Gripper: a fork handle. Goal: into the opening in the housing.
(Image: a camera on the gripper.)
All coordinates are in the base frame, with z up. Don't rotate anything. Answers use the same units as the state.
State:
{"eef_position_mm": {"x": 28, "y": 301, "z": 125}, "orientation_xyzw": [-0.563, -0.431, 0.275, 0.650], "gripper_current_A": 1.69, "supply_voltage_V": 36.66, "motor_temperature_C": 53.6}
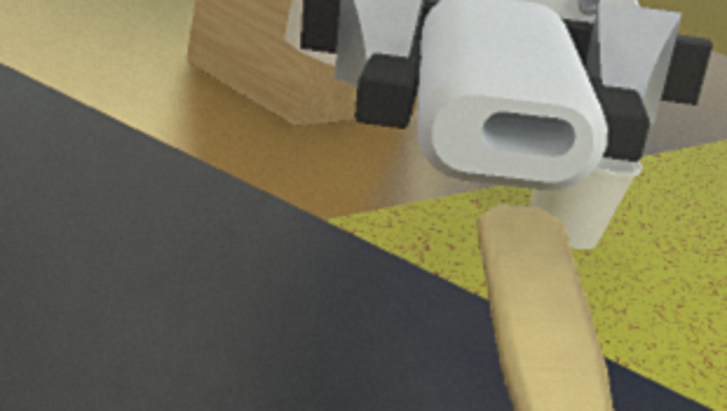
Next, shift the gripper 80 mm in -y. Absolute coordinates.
{"x": 28, "y": 221, "z": 125}
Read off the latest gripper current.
1.69 A
